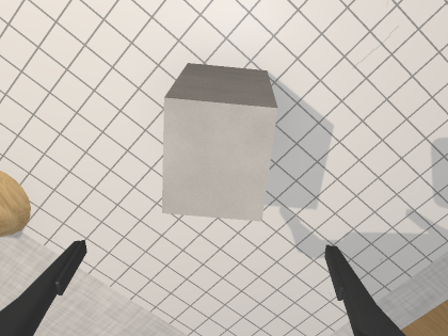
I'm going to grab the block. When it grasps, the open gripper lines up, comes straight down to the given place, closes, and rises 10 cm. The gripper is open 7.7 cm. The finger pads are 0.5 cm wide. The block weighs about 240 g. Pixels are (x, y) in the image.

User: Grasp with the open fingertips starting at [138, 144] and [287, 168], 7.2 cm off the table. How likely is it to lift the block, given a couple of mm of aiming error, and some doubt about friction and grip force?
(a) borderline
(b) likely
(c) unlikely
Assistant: b
